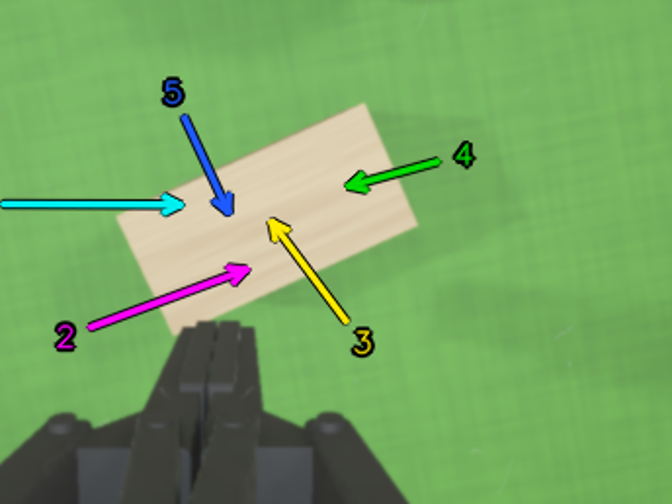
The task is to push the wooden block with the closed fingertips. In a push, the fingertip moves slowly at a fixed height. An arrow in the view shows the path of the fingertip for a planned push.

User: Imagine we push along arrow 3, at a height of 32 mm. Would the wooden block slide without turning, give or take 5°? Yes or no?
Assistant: Yes
